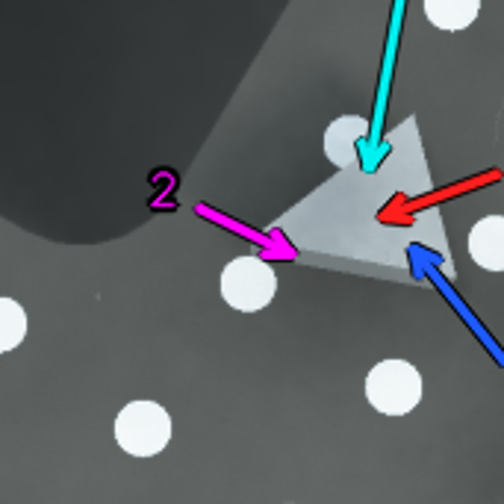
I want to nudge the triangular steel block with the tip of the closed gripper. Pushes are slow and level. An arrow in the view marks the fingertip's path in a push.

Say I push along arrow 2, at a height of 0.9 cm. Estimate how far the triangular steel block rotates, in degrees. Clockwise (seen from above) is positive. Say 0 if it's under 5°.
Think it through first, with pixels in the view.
The push goes from (199, 208) to (290, 254).
In the view, it goes mostly right.
The center of mass is at (370, 218).
The push's line passes below the center of mass.
Pushing right, below the center of mass, turns it counterclockwise.
Answer: -27
